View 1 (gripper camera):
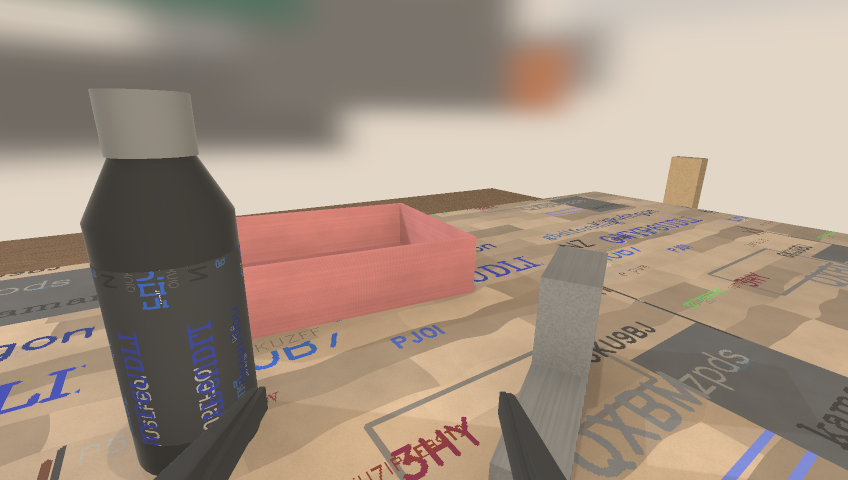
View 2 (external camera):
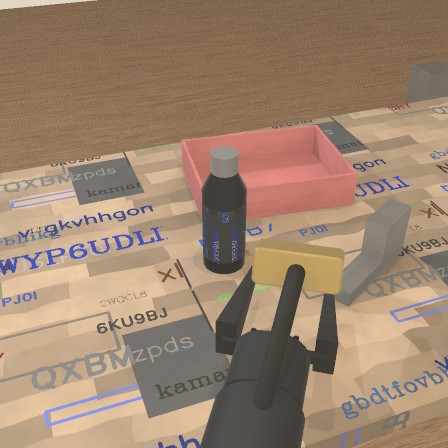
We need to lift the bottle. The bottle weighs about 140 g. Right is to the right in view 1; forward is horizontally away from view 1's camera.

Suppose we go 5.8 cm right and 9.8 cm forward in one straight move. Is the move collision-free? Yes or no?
No
